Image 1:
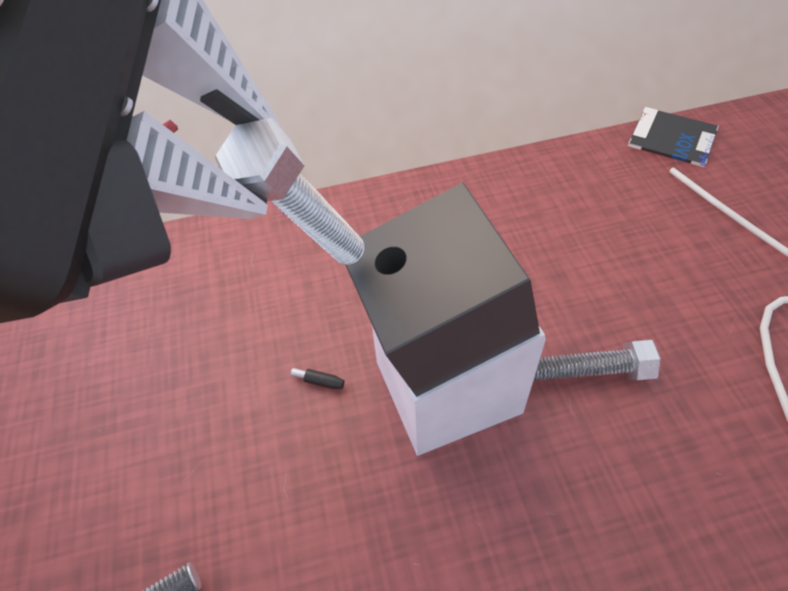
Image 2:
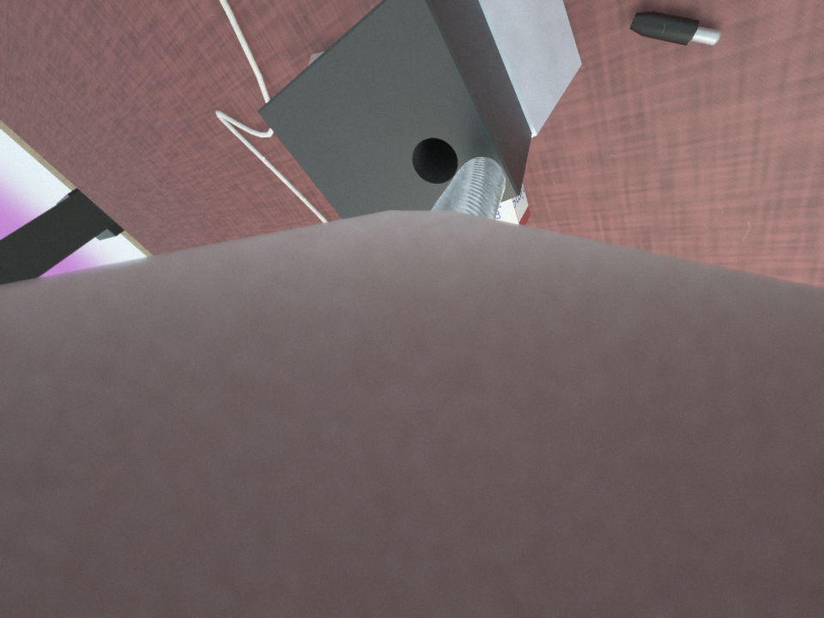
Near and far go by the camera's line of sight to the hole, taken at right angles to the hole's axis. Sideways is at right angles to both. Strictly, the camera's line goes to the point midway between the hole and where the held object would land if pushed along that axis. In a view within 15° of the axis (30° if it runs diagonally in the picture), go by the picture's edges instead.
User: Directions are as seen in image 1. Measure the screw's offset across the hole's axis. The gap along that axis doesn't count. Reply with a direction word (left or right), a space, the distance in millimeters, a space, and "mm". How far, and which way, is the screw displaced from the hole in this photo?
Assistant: left 15 mm
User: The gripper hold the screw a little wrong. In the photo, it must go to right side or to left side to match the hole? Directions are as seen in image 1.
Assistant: Right side
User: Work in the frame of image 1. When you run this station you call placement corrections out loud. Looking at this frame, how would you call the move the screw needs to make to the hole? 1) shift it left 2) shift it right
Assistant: 2
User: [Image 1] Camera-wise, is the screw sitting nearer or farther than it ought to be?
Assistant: farther
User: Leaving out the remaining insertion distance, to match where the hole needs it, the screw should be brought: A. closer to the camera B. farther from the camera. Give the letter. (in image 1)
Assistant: A
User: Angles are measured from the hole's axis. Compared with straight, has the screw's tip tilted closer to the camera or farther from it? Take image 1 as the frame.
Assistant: Farther from the camera.
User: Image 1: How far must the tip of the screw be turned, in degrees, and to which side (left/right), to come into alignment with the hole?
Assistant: 7 degrees, left
